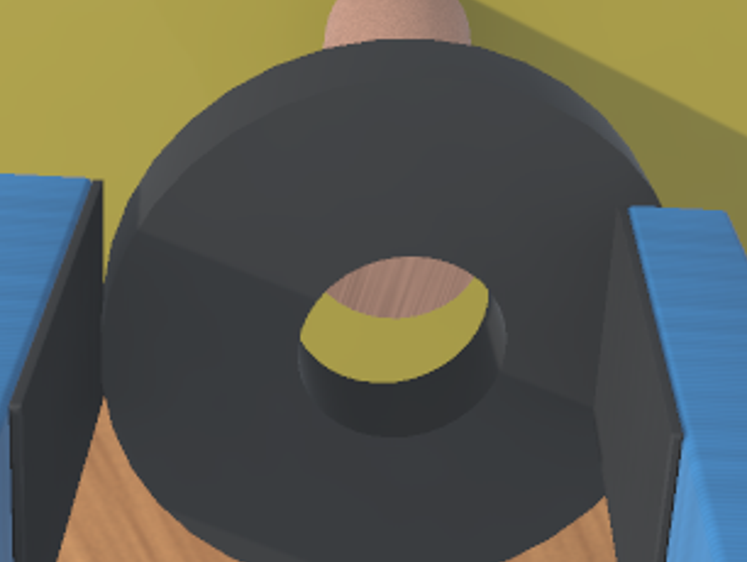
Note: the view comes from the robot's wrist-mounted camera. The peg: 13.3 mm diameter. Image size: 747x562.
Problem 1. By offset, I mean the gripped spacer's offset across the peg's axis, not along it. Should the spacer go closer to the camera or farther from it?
Closer
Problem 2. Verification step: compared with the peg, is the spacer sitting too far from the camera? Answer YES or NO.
YES
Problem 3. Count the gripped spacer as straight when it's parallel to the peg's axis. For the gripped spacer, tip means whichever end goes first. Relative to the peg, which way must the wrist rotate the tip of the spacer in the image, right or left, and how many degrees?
Right, 8 degrees
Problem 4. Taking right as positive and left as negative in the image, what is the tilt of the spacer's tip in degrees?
-8°
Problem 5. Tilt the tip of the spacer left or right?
Right
